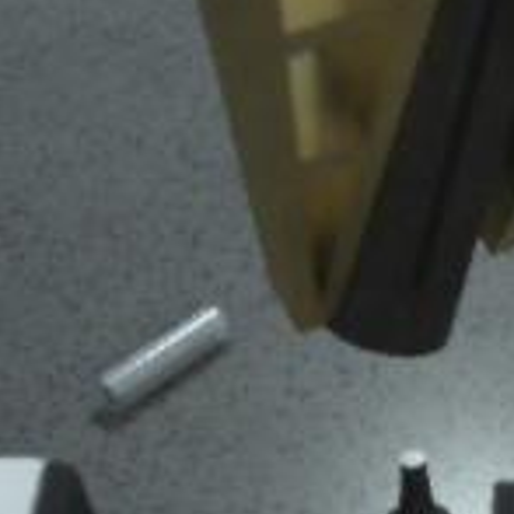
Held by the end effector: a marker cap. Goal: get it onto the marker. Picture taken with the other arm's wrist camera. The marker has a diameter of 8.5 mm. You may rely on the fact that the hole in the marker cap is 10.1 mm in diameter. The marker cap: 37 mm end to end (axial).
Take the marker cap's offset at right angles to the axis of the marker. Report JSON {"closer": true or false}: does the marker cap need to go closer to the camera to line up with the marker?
{"closer": true}

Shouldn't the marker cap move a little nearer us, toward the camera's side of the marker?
Yes

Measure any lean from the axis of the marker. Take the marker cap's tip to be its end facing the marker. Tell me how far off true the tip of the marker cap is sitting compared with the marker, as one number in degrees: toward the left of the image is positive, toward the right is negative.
18°

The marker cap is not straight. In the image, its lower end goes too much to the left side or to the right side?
left

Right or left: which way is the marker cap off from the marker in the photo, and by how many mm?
Left, 1.9 mm

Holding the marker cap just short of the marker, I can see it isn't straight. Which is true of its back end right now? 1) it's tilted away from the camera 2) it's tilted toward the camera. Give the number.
1
